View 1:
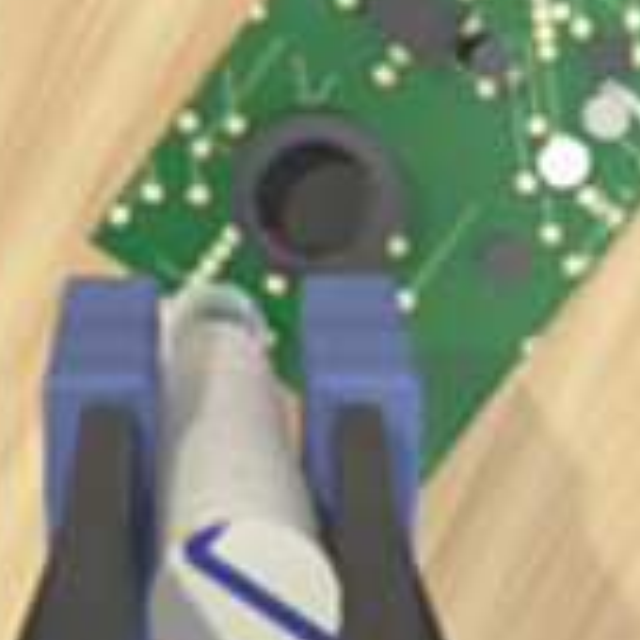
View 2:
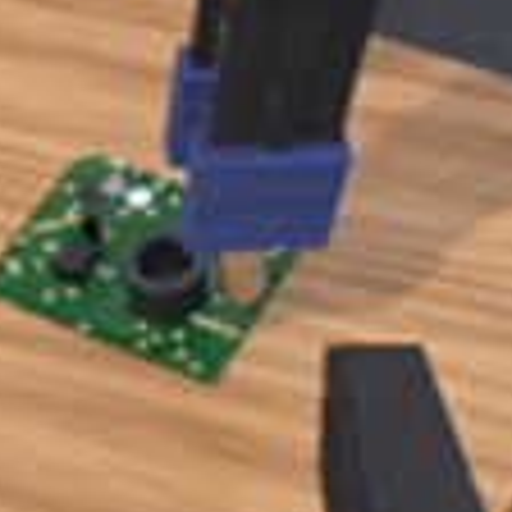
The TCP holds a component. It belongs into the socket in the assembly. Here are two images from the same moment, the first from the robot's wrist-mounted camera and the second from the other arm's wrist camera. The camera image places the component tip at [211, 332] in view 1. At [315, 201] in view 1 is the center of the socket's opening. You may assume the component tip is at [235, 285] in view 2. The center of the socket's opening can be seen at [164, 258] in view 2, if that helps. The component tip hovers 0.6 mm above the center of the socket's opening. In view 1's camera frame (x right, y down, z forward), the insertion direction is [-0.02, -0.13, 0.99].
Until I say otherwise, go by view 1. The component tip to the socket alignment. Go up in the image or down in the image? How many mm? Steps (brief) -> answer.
Leading end at [211, 332], socket at [315, 201]
Gap along the axis ≈ 0.6 mm
Pushed straight in, it lands at [211, 330]
Its miss has a component of 129.3 px down in the image
Scale that way ≈ 12.03 px/mm
Offset = 129.3 / 12.03 = 10.7 mm
Final answer: Up, 10.7 mm

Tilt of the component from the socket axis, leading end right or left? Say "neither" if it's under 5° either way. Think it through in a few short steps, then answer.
Leading end at [211, 332]
50 mm back along its center line: [242, 590]
If it were straight, that would be at [222, 504]
The difference has a component of 20.2 px right
At about 16.82 px/mm, that's 20.2 / 16.82 = 1.2 mm
Its tail end leans asin(1.2 / 50) = 1° that way, so its leading end points left
Final answer: neither

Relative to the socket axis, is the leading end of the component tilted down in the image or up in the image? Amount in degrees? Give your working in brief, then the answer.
Leading end at [211, 332]
50 mm back along its center line: [242, 590]
If it were straight, that would be at [222, 504]
The difference has a component of 87.0 px down in the image
At about 16.4 px/mm, that's 87.0 / 16.4 = 5.3 mm
Its tail end leans asin(5.3 / 50) = 6° that way, so its leading end points up in the image
Final answer: Up, 6°
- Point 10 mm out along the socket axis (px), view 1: [323, 219]
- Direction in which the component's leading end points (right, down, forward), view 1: [-0.05, -0.24, 0.97]
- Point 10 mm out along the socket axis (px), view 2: [160, 217]
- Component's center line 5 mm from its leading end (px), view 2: [238, 264]
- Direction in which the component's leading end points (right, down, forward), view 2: [-0.04, 0.60, 0.80]
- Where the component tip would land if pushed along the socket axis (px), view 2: [236, 287]

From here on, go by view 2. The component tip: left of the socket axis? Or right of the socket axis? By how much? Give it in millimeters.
Right, 11.4 mm

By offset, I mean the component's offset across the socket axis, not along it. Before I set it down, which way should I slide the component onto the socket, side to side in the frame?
Left
